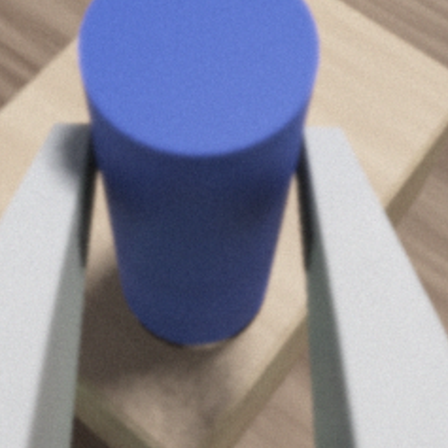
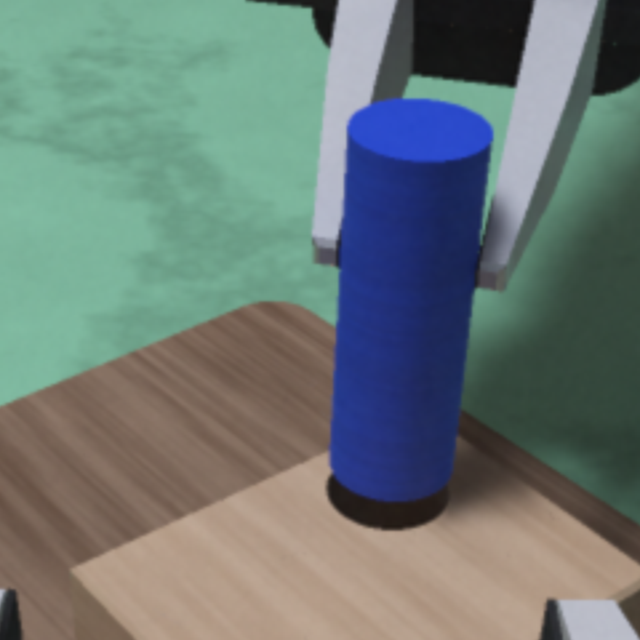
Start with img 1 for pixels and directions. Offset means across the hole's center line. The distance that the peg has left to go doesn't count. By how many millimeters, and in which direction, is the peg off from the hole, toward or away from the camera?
0.9 mm toward the camera
